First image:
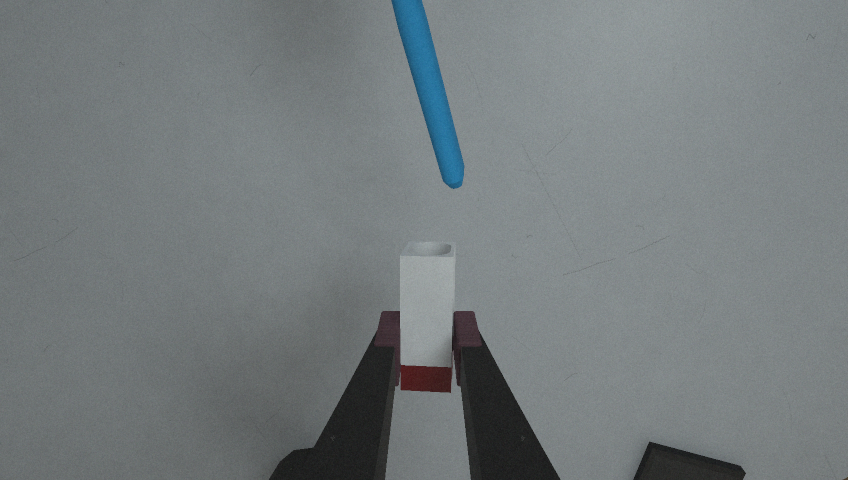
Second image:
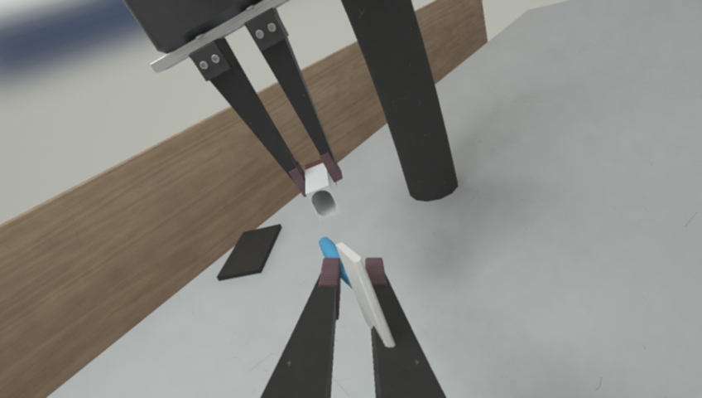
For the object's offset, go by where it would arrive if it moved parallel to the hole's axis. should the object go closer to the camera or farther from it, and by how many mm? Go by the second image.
closer to the camera, 20.7 mm
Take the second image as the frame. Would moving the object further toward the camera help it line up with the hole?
Yes
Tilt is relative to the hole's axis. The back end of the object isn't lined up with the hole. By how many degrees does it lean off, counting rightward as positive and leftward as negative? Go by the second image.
+5°
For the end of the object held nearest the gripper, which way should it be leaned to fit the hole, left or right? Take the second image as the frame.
left
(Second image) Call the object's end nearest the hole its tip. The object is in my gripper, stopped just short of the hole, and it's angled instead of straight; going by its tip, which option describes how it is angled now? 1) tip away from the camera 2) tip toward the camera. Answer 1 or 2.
1
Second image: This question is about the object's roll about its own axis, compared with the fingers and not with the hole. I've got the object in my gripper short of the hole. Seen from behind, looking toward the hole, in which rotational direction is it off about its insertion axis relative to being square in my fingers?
Counter-clockwise
